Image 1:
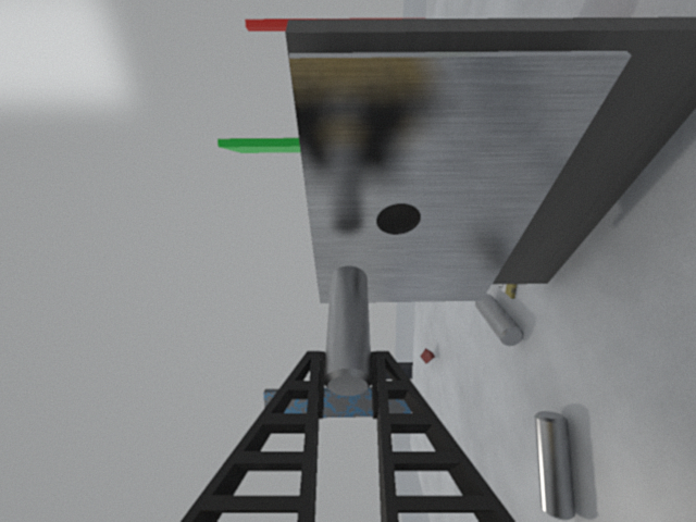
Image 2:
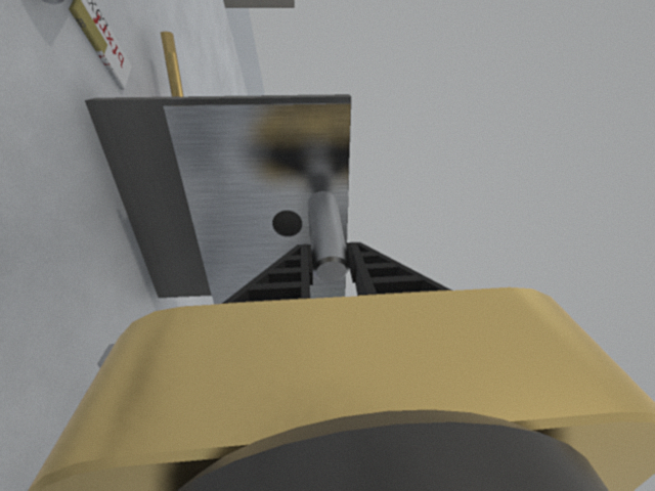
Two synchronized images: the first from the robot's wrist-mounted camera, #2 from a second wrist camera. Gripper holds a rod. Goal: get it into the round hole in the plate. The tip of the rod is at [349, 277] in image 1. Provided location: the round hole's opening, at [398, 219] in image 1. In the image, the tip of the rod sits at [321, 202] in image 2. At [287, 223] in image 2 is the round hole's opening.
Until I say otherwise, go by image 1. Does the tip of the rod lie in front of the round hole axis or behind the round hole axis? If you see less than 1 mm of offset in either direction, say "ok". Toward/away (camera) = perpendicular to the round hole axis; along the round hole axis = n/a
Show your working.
Image 1: tip at [349, 277], round hole at [398, 219]
Image 2: tip at [321, 202], round hole at [287, 223]
Let g be the gap along the axis, d the offset away from image 1's camera, and s the offset to the right in image 1
s ≈ -17.7 mm
In image 1 it looks 16.2 mm out along the axis: 0.73 g + 0.68 d + 0.08 s = 16.2
In image 2 it looks -10.5 mm out along the axis: 0.47 g - 0.85 d + 0.23 s = -10.5
Solving: g = 11.3 mm, d = 13.8 mm
So: Behind
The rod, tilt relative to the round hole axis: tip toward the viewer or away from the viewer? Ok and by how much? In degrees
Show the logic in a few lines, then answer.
If it were straight, the rod would be seen about 55° from end-on
It's seen about 44° from end-on
Its tail end leans 55 - 44 = 11° toward the viewer, so its tip points away from the viewer
So: 11° away
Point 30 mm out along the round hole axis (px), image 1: [410, 300]
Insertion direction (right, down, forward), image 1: [-0.02, -0.80, 0.61]
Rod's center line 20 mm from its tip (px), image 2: [326, 233]
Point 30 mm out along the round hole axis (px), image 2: [284, 259]
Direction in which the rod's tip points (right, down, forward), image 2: [-0.09, -0.68, 0.72]
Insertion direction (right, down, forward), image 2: [-0.06, -0.53, 0.85]
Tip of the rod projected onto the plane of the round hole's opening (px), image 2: [320, 191]
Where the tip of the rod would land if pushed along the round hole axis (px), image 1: [348, 251]
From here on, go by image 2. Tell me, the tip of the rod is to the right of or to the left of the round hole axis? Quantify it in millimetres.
15.3 mm right
